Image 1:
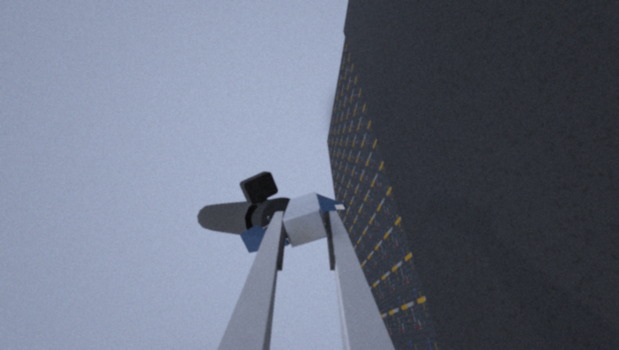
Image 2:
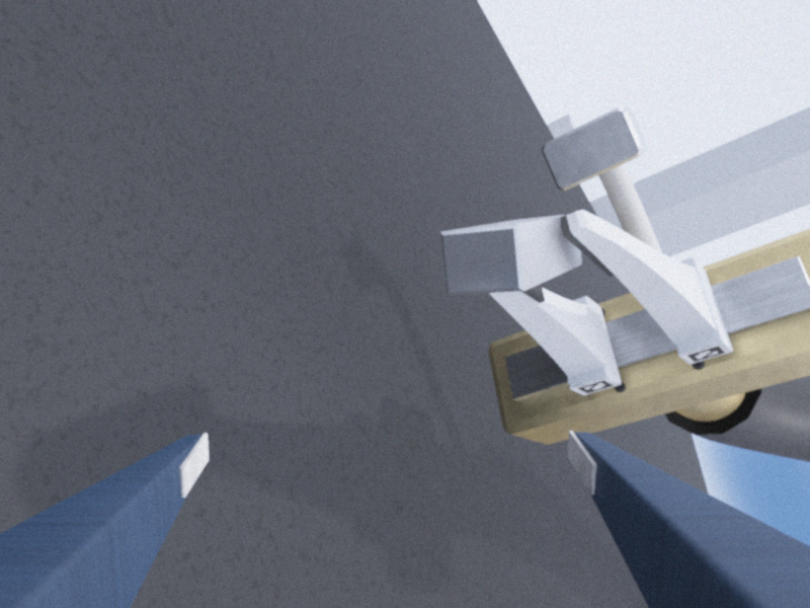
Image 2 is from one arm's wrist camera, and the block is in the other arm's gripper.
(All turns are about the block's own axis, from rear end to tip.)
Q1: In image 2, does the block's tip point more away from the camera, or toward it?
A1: toward
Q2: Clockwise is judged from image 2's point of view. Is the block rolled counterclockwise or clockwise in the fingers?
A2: clockwise
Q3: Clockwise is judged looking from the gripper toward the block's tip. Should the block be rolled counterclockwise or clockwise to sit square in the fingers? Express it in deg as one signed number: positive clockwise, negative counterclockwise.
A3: 17.6
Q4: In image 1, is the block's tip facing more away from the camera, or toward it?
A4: away
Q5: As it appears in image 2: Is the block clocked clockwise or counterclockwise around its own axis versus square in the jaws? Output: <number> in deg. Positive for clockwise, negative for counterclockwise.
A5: 17.6
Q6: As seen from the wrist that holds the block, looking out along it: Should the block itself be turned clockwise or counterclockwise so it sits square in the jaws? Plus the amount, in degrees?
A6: clockwise, 17.6°
